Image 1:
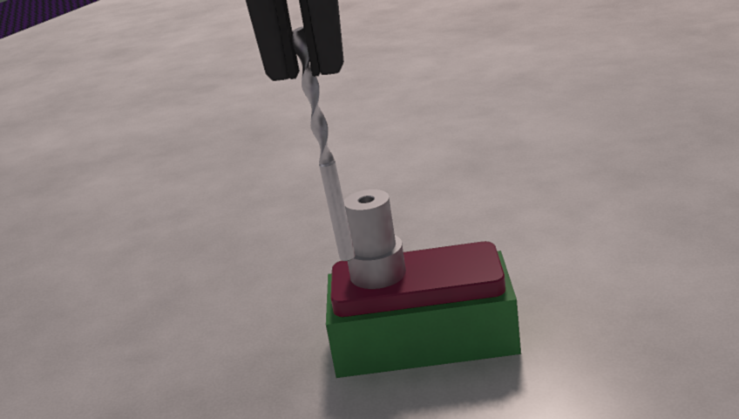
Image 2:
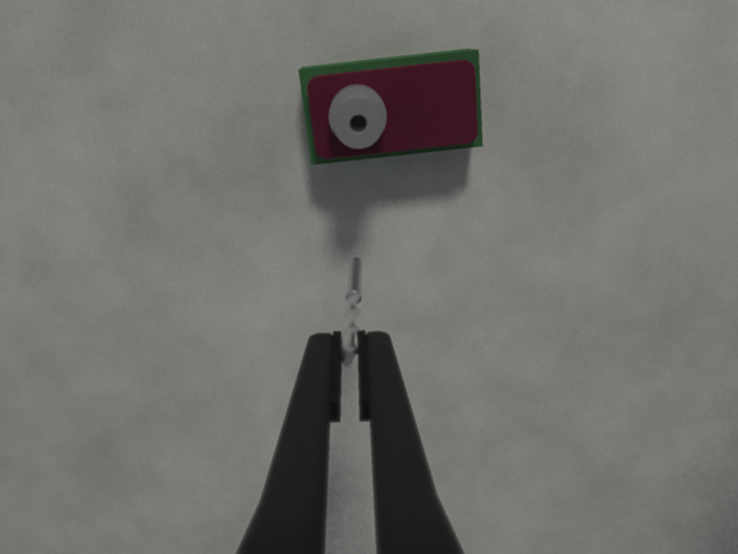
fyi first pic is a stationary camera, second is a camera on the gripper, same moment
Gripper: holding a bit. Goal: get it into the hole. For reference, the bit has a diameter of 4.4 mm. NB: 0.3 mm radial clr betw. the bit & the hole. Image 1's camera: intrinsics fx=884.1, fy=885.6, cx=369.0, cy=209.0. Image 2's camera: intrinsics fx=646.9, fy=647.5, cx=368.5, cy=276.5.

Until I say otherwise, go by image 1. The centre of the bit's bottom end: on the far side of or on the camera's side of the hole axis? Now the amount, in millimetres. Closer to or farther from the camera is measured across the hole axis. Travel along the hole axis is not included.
camera's side, 42.5 mm
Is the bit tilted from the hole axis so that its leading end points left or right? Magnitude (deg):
right, 2.0°
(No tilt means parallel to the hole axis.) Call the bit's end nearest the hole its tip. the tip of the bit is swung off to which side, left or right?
right
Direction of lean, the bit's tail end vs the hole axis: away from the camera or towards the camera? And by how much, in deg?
away, 0.4°
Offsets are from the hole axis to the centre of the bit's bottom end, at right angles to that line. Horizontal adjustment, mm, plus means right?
8.3 mm
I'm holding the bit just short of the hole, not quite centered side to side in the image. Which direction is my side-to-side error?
Leftward.
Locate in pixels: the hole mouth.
[366, 199]
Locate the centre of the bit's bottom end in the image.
[347, 257]
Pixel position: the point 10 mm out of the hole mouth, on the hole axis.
[361, 171]
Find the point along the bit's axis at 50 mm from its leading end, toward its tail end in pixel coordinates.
[310, 87]
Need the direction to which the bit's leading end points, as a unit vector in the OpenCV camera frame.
[0.18, 0.89, 0.43]
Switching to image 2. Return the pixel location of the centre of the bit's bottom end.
[356, 263]
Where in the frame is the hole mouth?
[358, 123]
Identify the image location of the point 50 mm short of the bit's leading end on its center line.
[351, 330]
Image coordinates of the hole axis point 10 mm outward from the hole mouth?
[358, 128]
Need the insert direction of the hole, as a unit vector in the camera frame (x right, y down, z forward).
[-0.03, -0.35, 0.94]
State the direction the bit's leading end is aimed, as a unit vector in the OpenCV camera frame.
[0.01, -0.35, 0.94]
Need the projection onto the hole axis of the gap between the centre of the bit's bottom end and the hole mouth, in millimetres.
3.0 mm
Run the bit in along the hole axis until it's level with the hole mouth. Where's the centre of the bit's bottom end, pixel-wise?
[356, 260]
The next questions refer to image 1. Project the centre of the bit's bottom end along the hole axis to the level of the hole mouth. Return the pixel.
[349, 267]
